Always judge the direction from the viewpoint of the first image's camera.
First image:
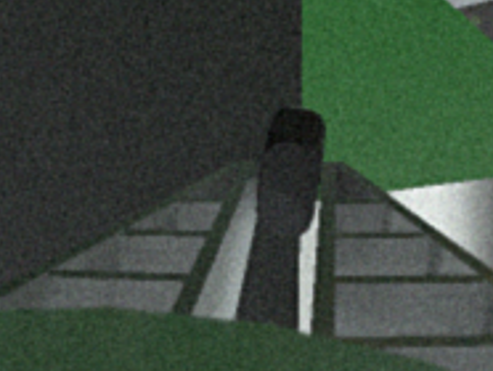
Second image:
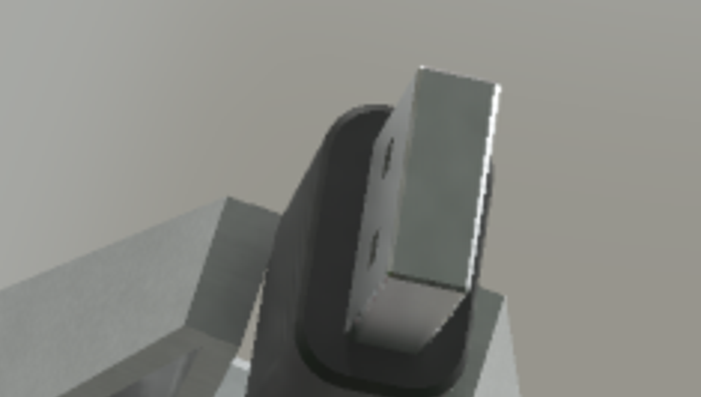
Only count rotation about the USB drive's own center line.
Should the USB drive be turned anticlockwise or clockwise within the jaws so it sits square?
Anticlockwise
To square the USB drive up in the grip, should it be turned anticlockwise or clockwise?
Anticlockwise
